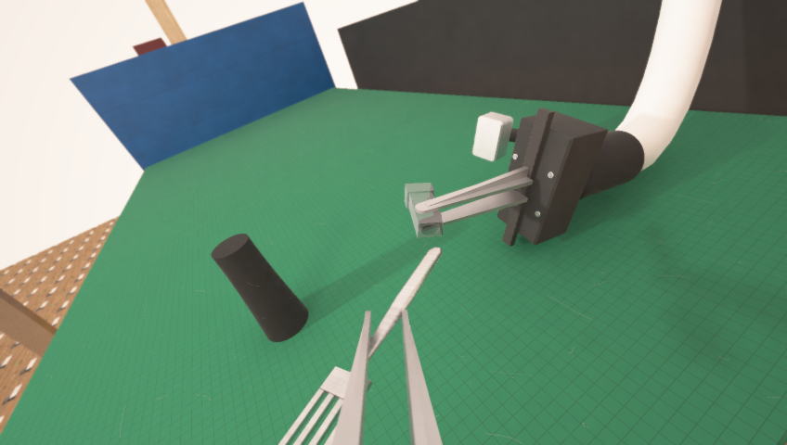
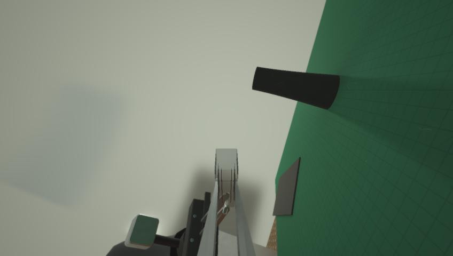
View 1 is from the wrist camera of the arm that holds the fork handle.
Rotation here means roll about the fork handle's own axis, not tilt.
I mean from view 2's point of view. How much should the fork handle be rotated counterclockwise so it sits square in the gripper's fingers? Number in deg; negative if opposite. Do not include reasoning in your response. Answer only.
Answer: 17
